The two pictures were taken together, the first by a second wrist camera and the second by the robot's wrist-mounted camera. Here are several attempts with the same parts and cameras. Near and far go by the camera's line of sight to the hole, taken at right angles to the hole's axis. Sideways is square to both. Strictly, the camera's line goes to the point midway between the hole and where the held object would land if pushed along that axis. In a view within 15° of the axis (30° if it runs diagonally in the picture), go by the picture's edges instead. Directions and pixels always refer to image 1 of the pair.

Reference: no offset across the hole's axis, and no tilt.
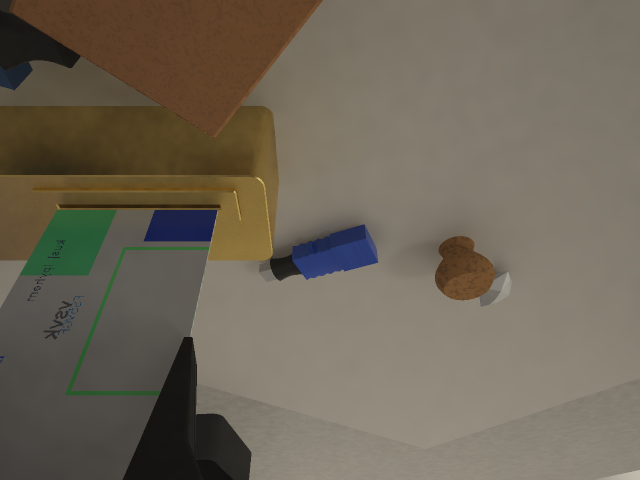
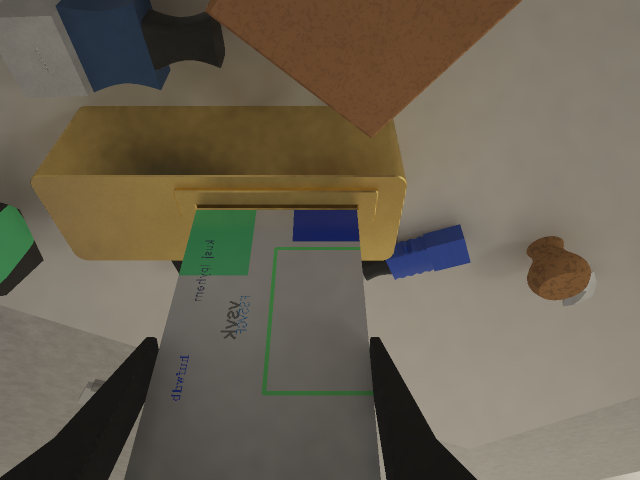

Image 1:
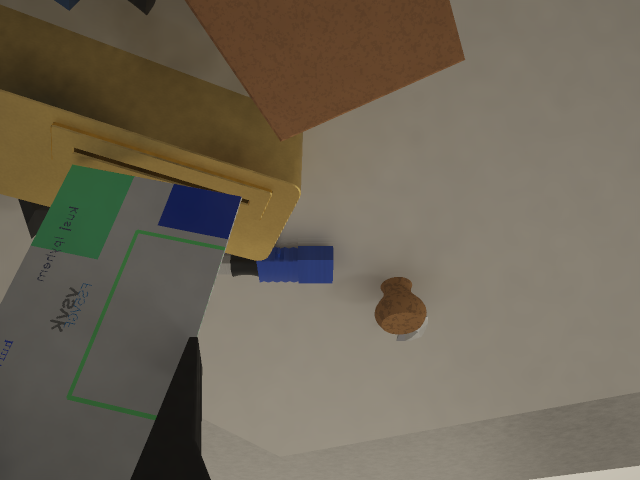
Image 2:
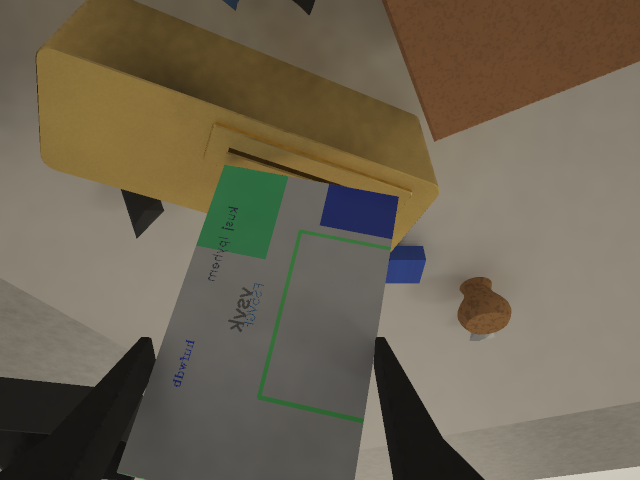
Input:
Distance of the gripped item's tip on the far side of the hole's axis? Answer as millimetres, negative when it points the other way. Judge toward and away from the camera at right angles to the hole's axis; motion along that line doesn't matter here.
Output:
-3.7

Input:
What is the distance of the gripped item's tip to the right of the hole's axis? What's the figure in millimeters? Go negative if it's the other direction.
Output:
-2.4

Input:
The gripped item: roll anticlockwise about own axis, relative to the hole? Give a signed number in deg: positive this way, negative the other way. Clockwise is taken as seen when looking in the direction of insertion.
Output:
21

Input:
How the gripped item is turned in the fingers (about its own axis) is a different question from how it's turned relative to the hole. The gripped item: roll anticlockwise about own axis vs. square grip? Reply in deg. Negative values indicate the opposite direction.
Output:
0

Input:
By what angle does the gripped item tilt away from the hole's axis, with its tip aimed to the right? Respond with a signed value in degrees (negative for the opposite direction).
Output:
2

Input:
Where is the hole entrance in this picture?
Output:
(165, 178)

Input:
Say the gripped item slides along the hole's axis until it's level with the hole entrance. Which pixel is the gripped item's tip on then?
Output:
(161, 167)

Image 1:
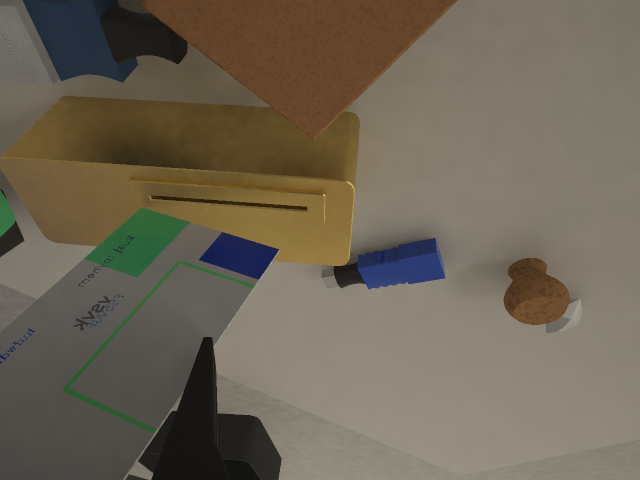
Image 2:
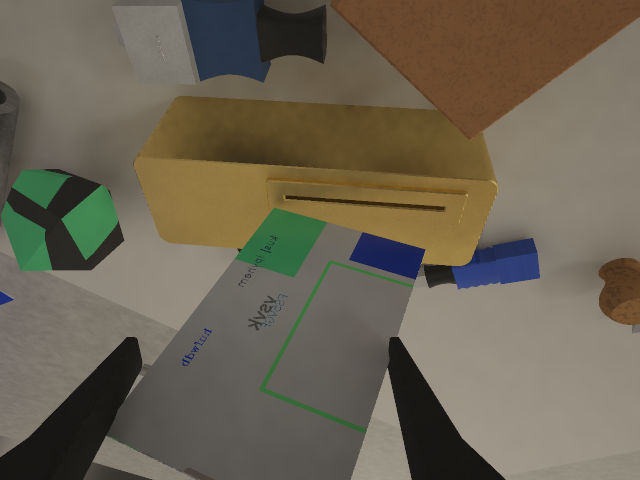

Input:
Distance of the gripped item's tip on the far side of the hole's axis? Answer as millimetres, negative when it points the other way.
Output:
5.7

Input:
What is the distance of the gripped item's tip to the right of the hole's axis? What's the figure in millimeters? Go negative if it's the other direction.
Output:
-3.2

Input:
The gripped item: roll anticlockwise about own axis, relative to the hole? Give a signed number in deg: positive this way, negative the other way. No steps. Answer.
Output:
0

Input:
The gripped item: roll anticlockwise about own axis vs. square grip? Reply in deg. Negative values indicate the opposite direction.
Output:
-1

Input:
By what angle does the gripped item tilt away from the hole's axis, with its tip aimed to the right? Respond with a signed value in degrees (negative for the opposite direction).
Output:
16

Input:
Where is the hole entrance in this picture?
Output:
(227, 203)

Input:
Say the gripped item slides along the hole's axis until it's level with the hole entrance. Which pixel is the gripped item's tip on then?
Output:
(214, 210)

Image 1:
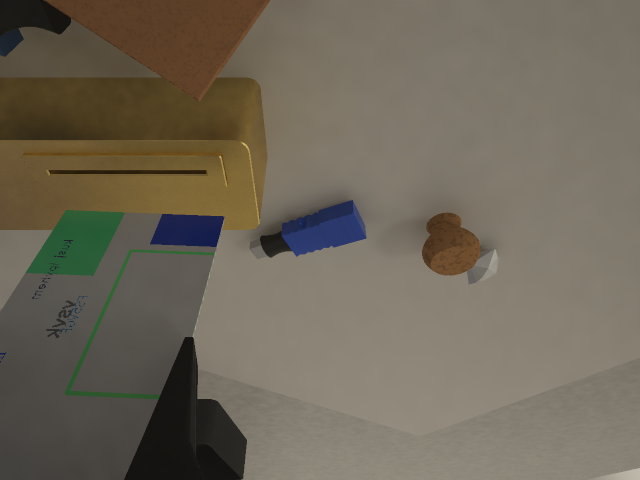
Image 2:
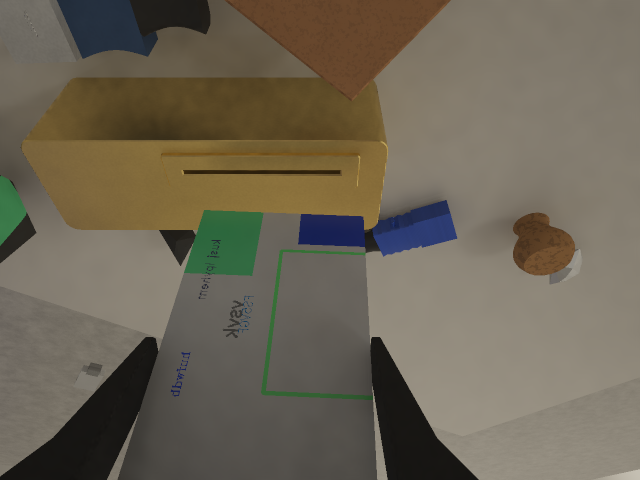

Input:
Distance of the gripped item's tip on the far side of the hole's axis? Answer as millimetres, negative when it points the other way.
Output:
1.7

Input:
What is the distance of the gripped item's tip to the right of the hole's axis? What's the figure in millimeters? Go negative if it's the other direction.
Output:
10.3

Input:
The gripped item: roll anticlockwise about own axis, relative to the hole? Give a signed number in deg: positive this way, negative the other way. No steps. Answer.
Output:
-1

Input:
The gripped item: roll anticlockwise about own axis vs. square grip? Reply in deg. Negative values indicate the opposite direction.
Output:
-1

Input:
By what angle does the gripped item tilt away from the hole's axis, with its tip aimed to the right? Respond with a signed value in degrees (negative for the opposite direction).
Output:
3

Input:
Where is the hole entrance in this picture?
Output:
(127, 172)

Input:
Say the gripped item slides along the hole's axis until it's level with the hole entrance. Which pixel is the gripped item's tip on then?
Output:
(155, 188)

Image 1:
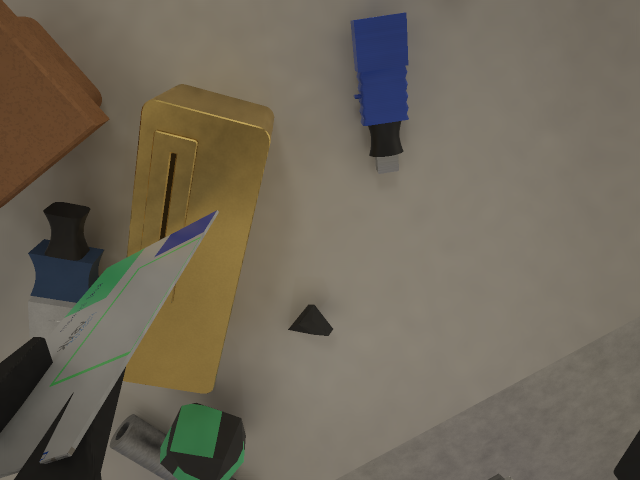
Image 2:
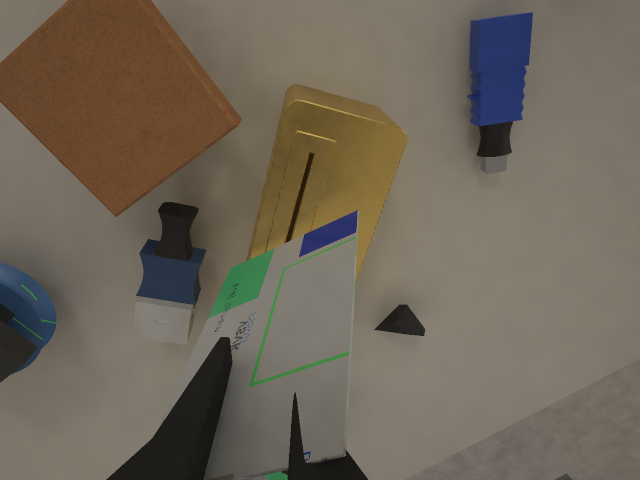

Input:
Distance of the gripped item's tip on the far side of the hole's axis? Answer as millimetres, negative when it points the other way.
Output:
3.3

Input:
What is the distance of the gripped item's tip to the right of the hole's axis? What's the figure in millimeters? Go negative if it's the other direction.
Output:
1.7

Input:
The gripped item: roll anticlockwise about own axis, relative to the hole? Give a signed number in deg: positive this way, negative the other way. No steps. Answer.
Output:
-44

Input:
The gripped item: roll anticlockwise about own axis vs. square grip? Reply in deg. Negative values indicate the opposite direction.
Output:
31

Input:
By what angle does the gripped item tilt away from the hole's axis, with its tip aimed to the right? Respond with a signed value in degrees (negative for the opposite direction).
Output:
4

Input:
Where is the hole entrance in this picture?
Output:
(163, 225)

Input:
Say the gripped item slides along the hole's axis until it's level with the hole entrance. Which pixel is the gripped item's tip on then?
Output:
(163, 234)
